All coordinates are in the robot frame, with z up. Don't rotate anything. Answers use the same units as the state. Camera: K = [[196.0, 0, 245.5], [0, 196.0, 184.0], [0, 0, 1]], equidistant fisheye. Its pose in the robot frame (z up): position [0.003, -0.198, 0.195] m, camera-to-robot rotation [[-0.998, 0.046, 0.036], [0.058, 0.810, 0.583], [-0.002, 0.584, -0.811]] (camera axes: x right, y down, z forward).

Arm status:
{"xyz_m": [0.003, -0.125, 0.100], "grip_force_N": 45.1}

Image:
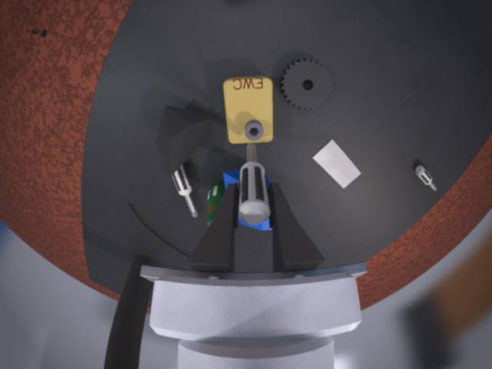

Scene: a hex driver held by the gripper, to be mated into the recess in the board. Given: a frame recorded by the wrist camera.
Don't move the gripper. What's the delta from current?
[0.000, 0.000, 0.000]
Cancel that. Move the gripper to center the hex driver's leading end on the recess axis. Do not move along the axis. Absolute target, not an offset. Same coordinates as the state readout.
[0.000, -0.138, 0.100]
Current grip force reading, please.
45.1 N
